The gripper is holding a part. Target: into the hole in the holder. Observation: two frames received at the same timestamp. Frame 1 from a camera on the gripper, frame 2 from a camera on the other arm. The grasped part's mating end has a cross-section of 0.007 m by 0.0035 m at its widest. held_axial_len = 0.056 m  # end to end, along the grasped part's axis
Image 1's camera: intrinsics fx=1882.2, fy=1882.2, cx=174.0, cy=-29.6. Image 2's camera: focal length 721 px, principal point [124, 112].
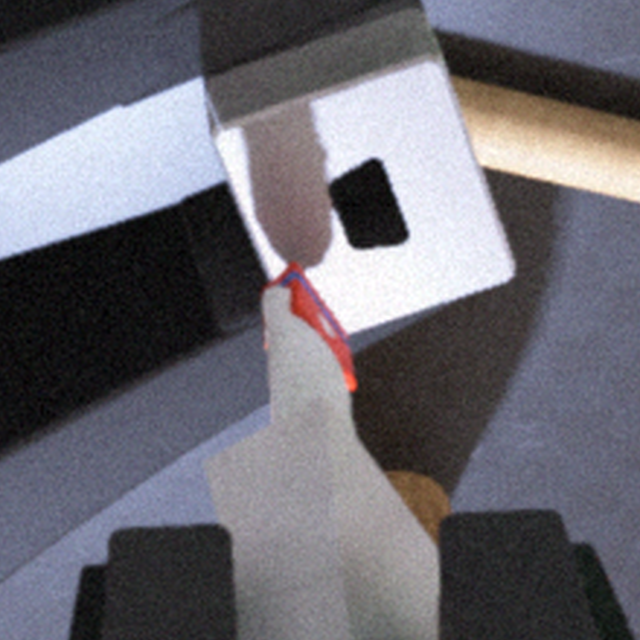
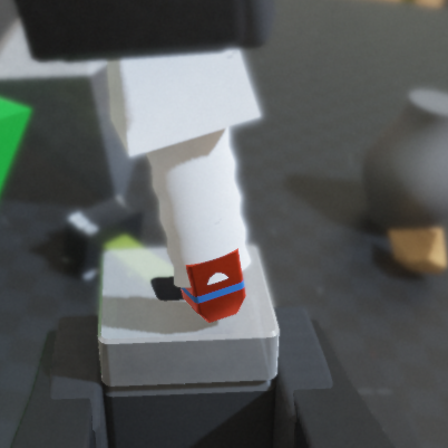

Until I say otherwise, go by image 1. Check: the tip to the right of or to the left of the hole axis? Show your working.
Tip at [299, 293], hole at [367, 208]
Gap along the axis ≈ 1.9 mm
Pushed straight in, it lands at [296, 277]
Its miss has a component of 84.8 px left
Scale that way ≈ 14.27 px/mm
Offset = 84.8 / 14.27 = 5.9 mm
Answer: left
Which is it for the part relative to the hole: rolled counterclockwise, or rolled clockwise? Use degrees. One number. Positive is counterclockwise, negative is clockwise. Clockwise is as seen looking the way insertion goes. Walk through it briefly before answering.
Across its tip, its midline runs from [285, 300] to [312, 285]
Matched to the hole, that would run from [284, 298] to [314, 288]
So it's rolled about 13° counterclockwise
Answer: 13
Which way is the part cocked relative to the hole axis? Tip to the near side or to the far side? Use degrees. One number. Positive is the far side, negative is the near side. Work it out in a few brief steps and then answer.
Tip at [299, 293]
30 mm back along its center line: [329, 564]
If it were straight, that would be at [363, 621]
The difference has a component of 58.1 px to the near side
At about 13.19 px/mm, that's 58.1 / 13.19 = 4.4 mm
Its rear end leans asin(4.4 / 30) = 8° that way, so its tip points to the far side
Answer: 8
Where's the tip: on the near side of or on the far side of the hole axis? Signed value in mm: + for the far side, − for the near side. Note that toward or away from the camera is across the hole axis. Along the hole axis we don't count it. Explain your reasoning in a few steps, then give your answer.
Image 1: tip at [299, 293], hole at [367, 208]
Image 2: tip at [220, 311], hole at [183, 287]
Let g be the gap along the axis, d the offset away from image 1's camera, and s the offset to the right in image 1
s ≈ -5.9 mm
In image 1 it looks 4.5 mm out along the axis: 0.58 g + 0.81 d + 0.03 s = 4.5
In image 2 it looks -2.6 mm out along the axis: 0.76 g - 0.05 d + 0.65 s = -2.6
Solving: g = 1.9 mm, d = 4.4 mm
Answer: 4.4
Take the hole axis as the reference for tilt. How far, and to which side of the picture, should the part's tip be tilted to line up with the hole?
2° to the left
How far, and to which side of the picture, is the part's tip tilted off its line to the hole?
2° to the right
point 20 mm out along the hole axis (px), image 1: [418, 398]
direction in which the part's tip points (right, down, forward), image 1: [0.01, -0.34, 0.94]
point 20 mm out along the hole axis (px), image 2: [180, 141]
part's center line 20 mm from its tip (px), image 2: [190, 160]
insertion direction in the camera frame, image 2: [0.05, 0.89, 0.45]
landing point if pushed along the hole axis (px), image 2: [220, 324]
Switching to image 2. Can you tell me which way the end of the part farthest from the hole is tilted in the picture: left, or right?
Left
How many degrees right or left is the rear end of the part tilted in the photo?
9° left.
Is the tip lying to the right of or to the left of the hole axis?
right
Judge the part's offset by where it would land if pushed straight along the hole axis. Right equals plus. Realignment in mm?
-4.2 mm
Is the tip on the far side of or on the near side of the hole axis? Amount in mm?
near side, 6.1 mm
